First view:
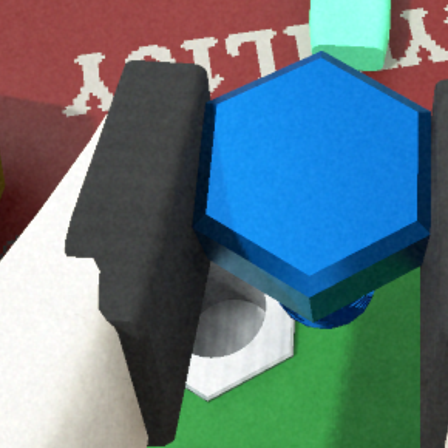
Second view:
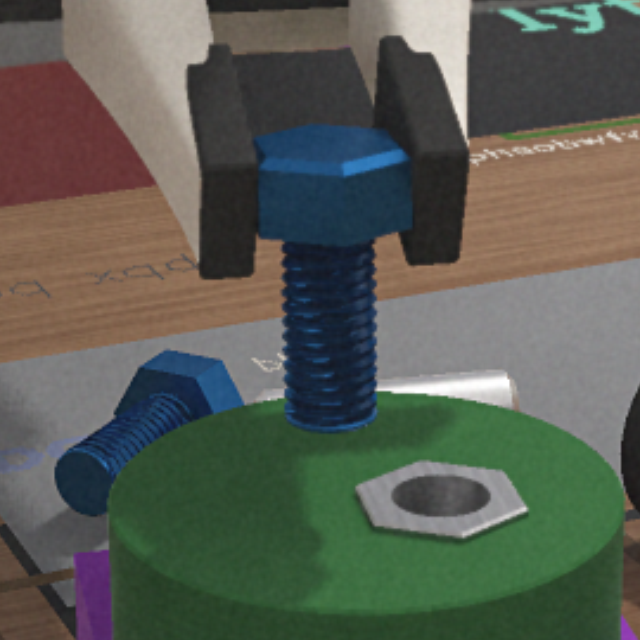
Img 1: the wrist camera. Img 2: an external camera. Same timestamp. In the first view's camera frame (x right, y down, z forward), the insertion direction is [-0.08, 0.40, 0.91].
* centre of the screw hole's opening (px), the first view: (215, 308)
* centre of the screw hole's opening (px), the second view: (440, 495)
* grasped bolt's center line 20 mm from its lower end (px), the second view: (328, 266)
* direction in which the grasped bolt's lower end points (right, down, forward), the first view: [-0.08, 0.37, 0.93]
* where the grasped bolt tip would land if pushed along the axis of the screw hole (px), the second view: (331, 506)

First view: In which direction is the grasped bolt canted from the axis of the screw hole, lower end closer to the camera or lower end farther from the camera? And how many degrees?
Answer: 2° farther

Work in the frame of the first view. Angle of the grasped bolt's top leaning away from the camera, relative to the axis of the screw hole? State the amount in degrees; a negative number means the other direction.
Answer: -2
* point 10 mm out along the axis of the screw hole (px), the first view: (204, 285)
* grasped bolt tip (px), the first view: (325, 280)
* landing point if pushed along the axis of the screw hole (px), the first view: (327, 309)
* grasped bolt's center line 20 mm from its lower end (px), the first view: (321, 225)
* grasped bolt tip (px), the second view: (331, 417)
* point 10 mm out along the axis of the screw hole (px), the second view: (441, 424)

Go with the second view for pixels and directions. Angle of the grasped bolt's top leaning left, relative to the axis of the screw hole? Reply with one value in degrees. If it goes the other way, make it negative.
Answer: 0
